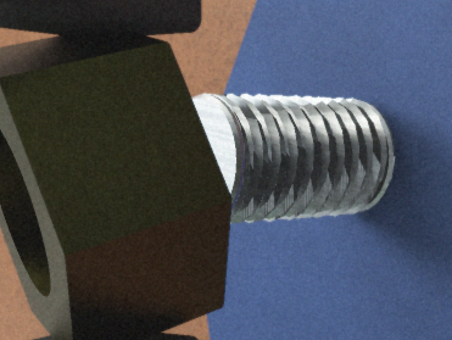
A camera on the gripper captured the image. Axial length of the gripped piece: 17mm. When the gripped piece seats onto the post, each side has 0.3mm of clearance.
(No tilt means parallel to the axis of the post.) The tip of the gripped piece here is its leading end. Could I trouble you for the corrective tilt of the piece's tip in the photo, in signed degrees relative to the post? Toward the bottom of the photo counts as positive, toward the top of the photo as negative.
+15°

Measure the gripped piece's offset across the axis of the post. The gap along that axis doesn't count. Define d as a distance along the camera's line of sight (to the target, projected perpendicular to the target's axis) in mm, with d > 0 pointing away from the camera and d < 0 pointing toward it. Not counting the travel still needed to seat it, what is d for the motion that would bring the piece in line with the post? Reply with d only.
18.3

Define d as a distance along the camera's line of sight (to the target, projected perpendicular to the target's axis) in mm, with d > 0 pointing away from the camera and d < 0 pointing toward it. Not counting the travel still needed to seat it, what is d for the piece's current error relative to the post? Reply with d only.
-18.3

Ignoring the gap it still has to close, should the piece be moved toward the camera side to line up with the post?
No

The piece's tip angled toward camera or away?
toward

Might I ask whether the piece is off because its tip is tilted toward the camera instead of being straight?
Yes
